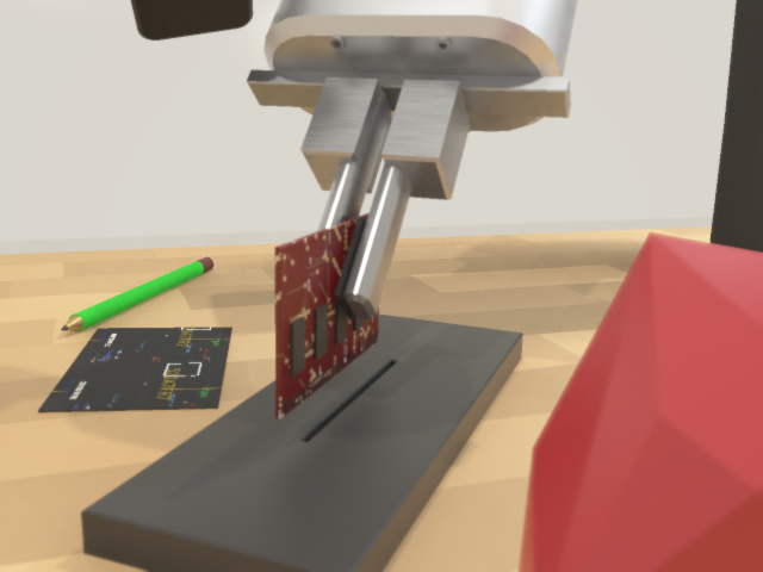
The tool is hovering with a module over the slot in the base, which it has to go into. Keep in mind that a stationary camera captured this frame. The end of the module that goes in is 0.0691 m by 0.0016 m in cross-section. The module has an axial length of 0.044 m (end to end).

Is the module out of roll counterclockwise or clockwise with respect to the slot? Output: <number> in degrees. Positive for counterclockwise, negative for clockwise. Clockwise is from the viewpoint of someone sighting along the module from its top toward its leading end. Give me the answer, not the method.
0.6

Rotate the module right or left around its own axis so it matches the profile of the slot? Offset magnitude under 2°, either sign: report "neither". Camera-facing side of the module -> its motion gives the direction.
neither

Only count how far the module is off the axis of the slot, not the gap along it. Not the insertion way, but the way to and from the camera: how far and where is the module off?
6 mm too close to the camera

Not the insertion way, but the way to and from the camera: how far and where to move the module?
6 mm farther from the camera
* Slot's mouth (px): (355, 395)
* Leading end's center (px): (333, 375)
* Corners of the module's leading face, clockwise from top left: (277, 416), (371, 342), (376, 343), (283, 417)
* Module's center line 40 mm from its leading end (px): (335, 238)
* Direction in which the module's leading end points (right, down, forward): [-0.03, 0.97, 0.24]
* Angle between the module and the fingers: 41.1°
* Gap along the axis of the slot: 8 mm
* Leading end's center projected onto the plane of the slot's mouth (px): (333, 402)
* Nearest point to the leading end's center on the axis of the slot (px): (355, 368)
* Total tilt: 0.0°
